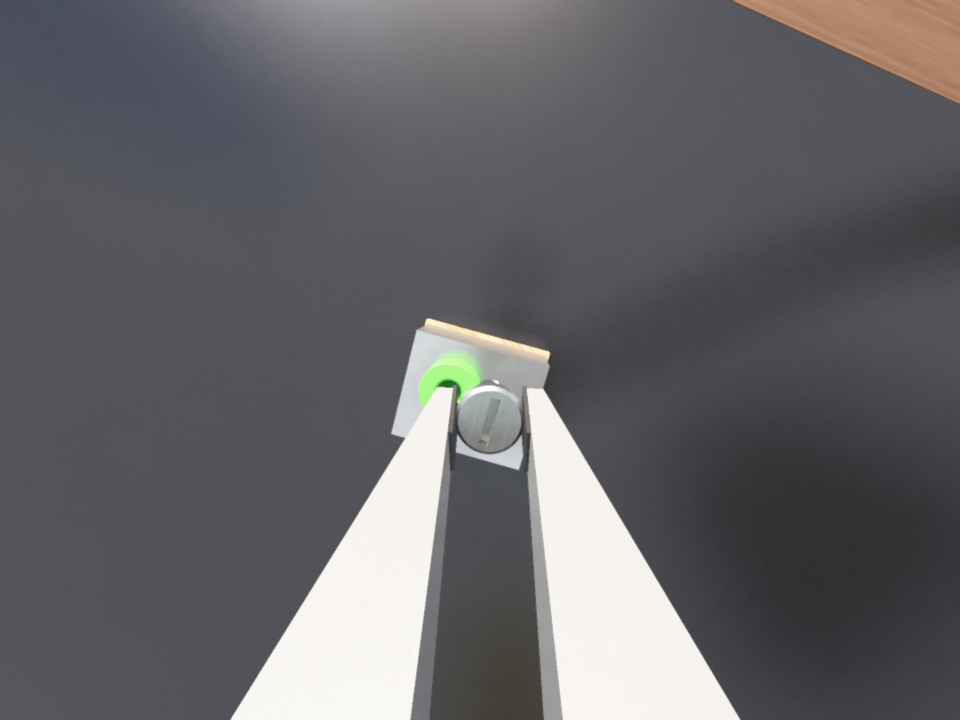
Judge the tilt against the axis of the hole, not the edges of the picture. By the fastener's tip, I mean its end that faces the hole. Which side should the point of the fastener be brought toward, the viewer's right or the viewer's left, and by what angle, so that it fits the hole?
The viewer's right, 3°
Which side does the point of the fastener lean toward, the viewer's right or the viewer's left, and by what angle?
The viewer's left, 3°
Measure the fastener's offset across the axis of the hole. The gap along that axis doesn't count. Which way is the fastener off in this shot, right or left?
It's off to the right.
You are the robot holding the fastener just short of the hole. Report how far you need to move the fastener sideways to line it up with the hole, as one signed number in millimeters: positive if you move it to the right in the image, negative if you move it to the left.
-19.9 mm
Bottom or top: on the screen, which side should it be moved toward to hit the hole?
bottom
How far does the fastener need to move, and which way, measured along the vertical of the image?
9.5 mm toward the bottom
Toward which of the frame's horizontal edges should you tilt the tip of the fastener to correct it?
Toward the top edge
